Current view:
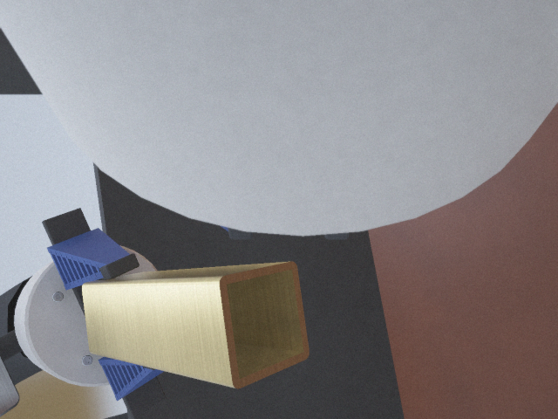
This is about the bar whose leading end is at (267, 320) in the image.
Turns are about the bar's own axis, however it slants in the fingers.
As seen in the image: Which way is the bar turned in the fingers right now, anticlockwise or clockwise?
Clockwise

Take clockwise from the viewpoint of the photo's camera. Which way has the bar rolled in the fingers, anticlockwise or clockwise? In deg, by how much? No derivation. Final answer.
Clockwise, 15°

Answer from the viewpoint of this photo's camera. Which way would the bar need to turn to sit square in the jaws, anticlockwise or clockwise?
Anticlockwise
